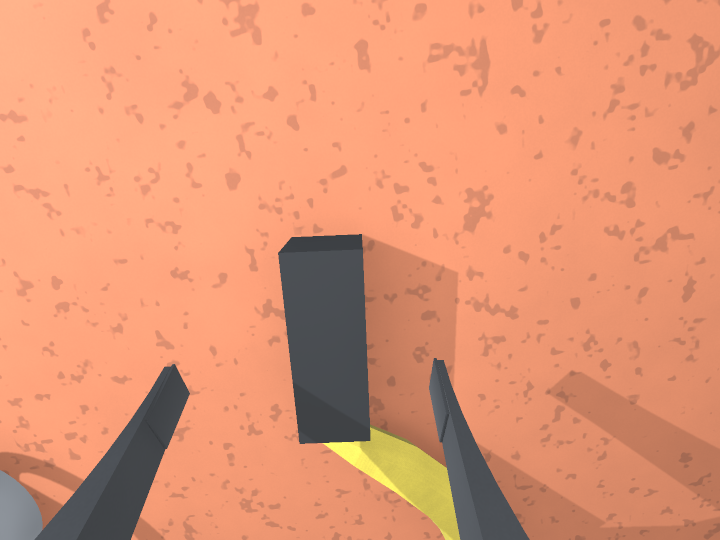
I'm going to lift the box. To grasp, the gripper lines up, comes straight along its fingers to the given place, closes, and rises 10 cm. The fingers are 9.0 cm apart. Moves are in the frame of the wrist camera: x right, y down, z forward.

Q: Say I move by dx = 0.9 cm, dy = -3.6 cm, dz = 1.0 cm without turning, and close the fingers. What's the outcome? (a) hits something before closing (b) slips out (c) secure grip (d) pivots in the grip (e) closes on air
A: c
